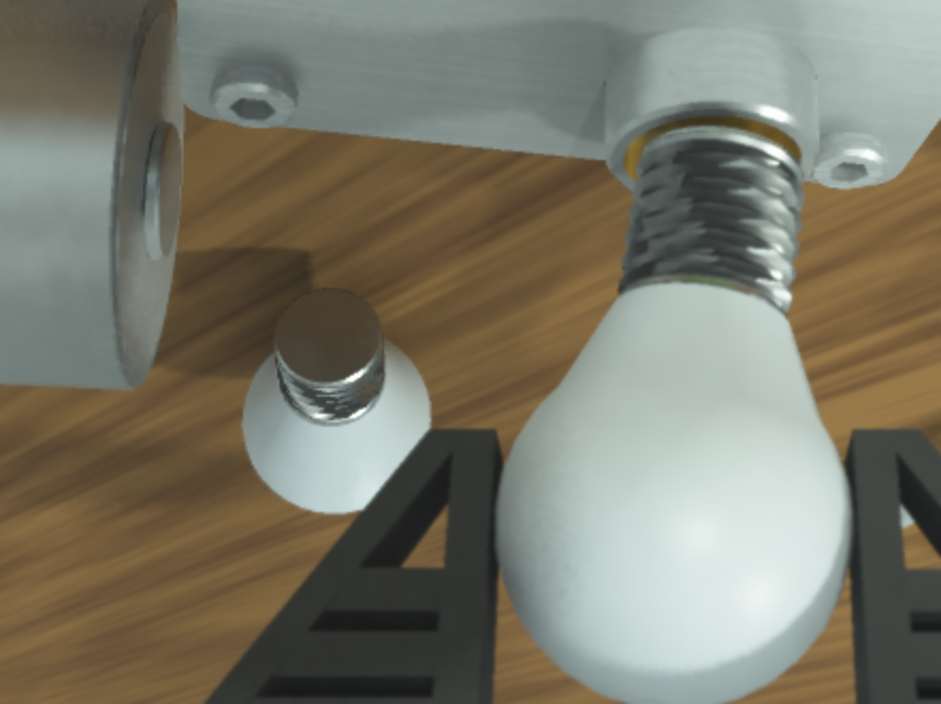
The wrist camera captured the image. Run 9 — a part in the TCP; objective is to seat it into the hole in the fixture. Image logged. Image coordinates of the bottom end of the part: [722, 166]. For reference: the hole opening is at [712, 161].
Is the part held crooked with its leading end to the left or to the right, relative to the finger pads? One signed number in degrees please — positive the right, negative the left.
8

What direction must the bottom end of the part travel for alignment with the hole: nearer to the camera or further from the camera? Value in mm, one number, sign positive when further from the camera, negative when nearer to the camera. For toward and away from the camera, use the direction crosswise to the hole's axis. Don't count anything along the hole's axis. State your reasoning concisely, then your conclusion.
Leading end at [722, 166], hole at [712, 161]
Gap along the axis ≈ 3.1 mm
Pushed straight in, it lands at [721, 127]
Its miss has a component of 33.5 px nearer to the camera
Scale that way ≈ 6.85 px/mm
Offset = 33.5 / 6.85 = 4.9 mm
Answer: 4.9

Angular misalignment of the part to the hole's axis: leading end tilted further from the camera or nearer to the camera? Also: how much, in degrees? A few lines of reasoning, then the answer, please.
If it were straight, the part would be seen about 61° from end-on
It's seen about 61° from end-on
Its back end leans 61 - 61 = 0°
Answer: 0°

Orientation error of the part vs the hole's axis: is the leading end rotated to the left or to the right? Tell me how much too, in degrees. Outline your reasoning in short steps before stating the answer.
Leading end at [722, 166]
30 mm back along its center line: [664, 589]
If it were straight, that would be at [734, 594]
The difference has a component of 69.8 px to the left
At about 16.3 px/mm, that's 69.8 / 16.3 = 4.3 mm
Its back end leans asin(4.3 / 30) = 8° that way, so its leading end points to the right
Answer: right, 8°

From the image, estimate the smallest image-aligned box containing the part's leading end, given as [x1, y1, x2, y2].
[641, 123, 804, 205]

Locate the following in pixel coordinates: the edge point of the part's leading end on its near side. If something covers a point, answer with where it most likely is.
[721, 124]

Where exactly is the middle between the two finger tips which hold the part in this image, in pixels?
[673, 445]

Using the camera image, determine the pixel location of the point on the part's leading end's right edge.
[804, 174]

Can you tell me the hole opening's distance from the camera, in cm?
12.2 cm

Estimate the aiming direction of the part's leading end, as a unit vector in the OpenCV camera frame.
[0.14, -0.87, 0.48]
